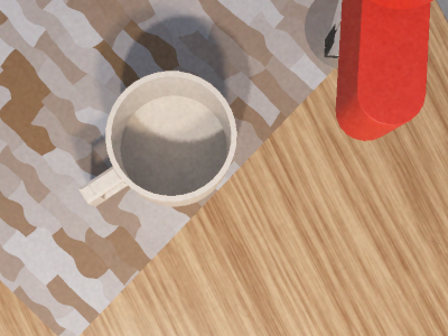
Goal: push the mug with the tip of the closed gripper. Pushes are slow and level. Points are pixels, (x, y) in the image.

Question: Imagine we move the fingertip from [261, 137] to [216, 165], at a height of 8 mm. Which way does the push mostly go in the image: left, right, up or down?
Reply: left

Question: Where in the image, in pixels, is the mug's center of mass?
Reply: [165, 148]

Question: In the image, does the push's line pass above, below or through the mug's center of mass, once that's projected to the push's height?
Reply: Below it

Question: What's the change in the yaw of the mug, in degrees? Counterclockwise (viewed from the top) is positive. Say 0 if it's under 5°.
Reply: -11
